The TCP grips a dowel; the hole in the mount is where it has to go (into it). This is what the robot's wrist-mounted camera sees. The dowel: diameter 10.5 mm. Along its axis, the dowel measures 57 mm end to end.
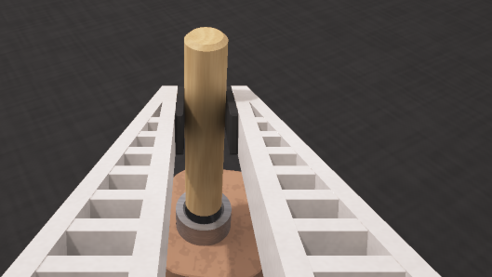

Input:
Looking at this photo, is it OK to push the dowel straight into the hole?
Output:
Yes. It's lined up and straight, so push it straight in.
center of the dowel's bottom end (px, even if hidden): (203, 204)
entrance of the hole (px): (203, 207)
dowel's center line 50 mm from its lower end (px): (205, 59)
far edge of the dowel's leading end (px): (203, 193)
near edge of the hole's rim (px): (203, 222)
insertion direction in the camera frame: [0.00, 0.87, 0.49]
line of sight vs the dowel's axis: 42°
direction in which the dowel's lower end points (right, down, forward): [0.00, 0.87, 0.50]
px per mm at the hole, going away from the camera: 2.7
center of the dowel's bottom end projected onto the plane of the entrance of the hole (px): (203, 207)
